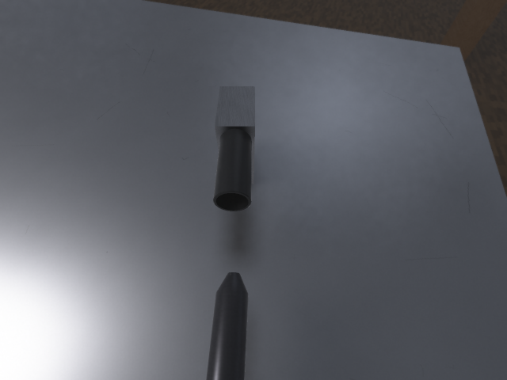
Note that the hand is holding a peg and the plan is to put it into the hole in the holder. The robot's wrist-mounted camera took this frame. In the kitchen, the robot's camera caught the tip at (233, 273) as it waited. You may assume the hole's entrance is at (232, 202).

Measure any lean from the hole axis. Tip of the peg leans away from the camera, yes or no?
No
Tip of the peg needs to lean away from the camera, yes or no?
Yes
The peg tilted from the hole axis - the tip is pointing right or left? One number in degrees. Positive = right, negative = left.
2
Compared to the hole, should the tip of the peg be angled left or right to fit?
Left.
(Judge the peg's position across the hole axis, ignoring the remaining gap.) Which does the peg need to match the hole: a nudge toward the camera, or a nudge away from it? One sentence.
It needs a nudge toward the camera.
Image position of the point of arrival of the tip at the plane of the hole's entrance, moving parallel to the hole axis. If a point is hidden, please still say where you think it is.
(236, 206)
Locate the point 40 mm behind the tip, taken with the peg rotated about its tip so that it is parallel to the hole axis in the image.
(229, 376)
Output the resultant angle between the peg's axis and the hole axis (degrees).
4 degrees
